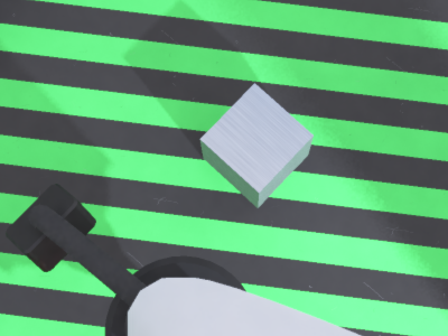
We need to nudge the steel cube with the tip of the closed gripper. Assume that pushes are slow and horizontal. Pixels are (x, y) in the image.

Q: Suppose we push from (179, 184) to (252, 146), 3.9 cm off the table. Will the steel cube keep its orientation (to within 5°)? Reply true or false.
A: true
